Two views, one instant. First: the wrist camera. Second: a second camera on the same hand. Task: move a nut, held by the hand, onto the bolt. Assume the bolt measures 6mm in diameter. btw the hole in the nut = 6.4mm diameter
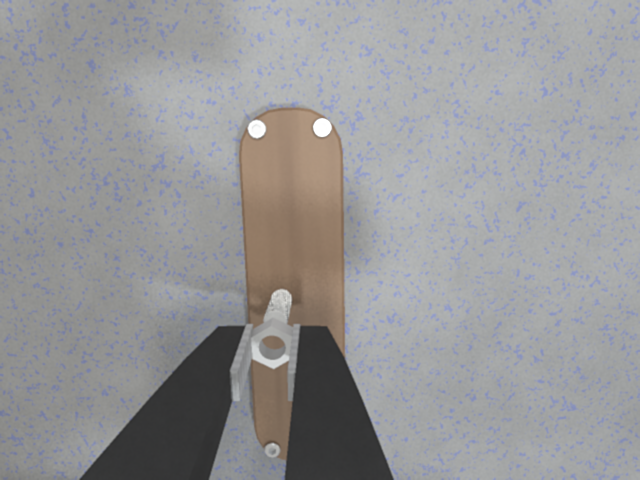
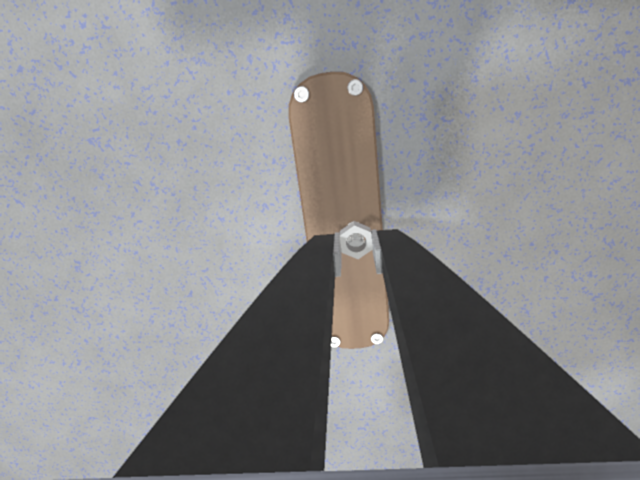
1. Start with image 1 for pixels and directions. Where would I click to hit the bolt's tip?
(275, 321)

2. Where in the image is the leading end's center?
(274, 337)

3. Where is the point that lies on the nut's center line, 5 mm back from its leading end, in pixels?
(272, 347)

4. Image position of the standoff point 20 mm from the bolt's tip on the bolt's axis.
(264, 359)

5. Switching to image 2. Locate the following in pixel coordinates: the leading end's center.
(355, 237)

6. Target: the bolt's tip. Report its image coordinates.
(355, 248)

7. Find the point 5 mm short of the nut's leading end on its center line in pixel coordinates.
(356, 242)

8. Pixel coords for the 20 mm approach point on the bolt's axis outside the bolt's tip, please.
(358, 276)

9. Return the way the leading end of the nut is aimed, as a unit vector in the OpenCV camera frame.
[0.05, -0.33, 0.94]

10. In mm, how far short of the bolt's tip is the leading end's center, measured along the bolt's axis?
0.4 mm

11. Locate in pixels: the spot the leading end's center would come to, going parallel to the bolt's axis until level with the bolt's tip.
(355, 236)

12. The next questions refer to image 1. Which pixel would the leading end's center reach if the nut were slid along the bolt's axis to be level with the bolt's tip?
(274, 336)

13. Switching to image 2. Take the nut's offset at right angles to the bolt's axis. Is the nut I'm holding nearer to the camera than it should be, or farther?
It's nearer than it should be.

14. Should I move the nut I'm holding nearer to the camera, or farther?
I should move it farther.

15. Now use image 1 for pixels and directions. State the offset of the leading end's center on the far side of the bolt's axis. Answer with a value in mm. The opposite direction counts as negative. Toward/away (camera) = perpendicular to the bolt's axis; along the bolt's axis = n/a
3.9

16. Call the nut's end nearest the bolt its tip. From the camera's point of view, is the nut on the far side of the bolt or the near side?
The far side
